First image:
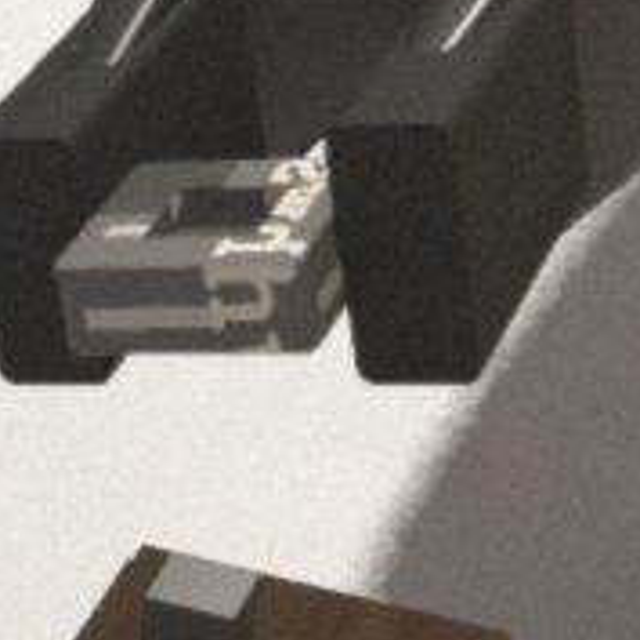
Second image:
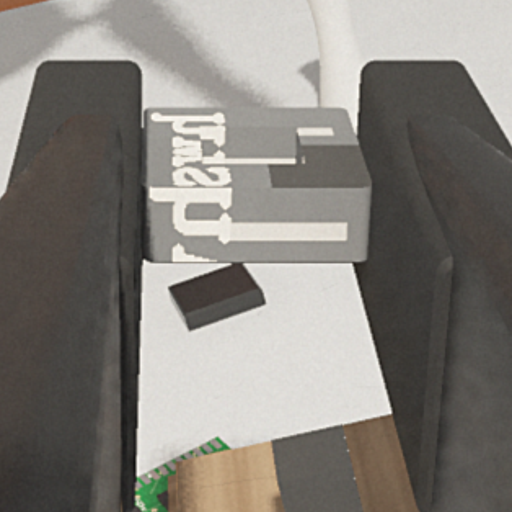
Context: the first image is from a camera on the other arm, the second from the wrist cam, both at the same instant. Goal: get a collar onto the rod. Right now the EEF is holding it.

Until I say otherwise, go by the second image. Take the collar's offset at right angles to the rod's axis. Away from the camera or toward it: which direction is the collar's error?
Away from the camera.
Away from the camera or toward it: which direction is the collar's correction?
Toward the camera.
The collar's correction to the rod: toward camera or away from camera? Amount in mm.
Toward camera, 1 mm.
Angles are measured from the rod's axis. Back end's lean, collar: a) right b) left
a
